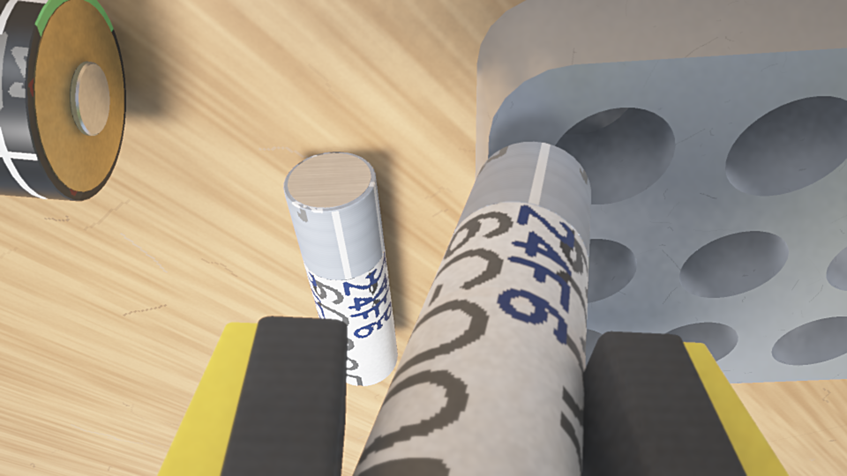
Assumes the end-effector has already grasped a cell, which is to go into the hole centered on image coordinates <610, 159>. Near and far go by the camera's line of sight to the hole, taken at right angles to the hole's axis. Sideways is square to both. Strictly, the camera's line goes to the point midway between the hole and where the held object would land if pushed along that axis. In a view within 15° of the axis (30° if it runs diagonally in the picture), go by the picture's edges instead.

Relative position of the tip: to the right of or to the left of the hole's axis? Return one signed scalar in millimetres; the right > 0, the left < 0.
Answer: -13

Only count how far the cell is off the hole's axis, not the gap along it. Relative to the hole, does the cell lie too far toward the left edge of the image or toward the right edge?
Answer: It lies too far toward the left edge.

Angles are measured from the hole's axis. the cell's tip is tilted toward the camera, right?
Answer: no

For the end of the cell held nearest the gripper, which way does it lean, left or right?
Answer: left
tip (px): (531, 194)
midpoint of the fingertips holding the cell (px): (463, 379)
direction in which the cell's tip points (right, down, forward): [0.26, -0.51, 0.82]
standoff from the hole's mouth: 6 mm
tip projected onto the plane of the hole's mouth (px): (526, 171)
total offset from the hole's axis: 14 mm
